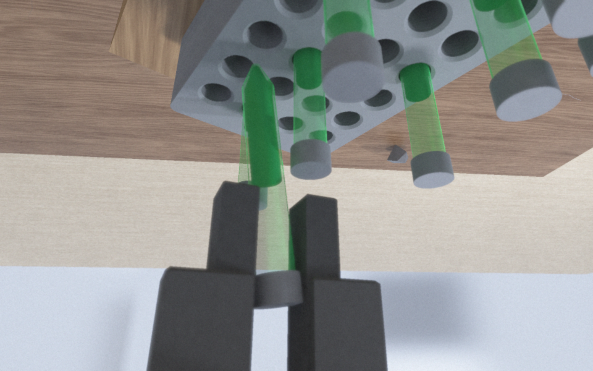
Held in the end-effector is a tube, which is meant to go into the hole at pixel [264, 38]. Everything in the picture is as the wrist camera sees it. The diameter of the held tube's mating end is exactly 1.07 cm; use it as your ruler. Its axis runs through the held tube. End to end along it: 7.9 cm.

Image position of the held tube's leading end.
[255, 66]

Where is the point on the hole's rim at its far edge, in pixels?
[264, 51]

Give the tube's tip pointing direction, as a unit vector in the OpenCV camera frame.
[-0.12, -0.91, 0.39]

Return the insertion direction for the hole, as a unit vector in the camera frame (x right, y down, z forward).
[-0.01, -0.91, 0.41]

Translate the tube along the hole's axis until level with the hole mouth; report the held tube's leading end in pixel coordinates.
[256, 53]

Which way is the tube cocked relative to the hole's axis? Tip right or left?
left

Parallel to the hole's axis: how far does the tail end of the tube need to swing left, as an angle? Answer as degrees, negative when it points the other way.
7

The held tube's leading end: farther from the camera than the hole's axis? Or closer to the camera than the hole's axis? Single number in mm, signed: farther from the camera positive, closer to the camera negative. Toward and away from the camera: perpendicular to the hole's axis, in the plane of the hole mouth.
7.4

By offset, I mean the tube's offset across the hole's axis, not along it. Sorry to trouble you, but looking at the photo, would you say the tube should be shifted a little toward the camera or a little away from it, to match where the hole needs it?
toward

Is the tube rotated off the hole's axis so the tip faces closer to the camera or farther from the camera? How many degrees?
0°
